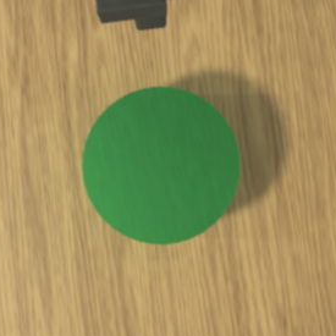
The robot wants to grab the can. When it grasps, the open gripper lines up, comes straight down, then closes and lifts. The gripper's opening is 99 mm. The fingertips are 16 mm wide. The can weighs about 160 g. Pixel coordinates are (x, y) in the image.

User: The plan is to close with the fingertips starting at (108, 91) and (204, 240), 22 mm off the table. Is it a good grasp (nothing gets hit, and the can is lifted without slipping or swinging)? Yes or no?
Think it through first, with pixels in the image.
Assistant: Way in: clear.
The fingers overlap it by 13 mm from their tips.
Width at the pads: 84 mm
Once gripped, the pads press on it head-on.
Weight: about 160 g
Center of mass: (161, 165), 3 mm horizontally from the middle of where it's gripped
The pads can hold that.
Answer: Yes
